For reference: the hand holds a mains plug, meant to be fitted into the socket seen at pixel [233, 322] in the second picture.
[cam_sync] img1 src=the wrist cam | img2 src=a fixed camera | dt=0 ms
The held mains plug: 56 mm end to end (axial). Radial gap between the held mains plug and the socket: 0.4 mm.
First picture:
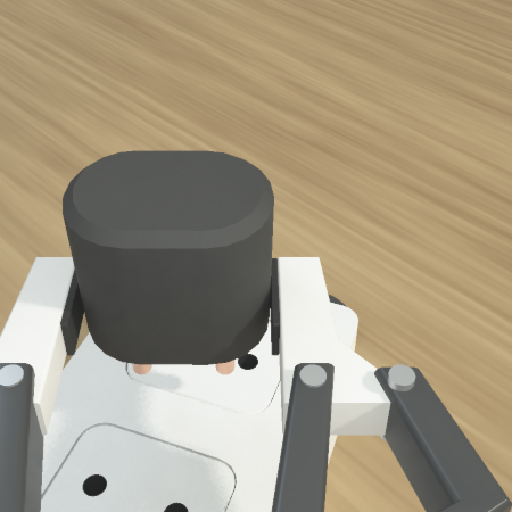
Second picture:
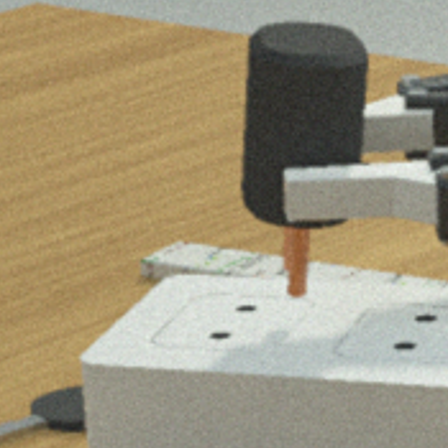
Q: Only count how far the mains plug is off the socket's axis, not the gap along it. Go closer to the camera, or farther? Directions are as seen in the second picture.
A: Farther.
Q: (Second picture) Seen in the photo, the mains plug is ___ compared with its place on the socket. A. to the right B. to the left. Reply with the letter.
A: A
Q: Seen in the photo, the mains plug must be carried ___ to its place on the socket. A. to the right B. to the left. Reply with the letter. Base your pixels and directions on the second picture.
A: B
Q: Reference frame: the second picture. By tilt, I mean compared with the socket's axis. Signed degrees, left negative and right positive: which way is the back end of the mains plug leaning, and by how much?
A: +5.6°
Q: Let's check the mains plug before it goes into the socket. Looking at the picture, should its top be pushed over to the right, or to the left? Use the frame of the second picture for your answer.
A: Left
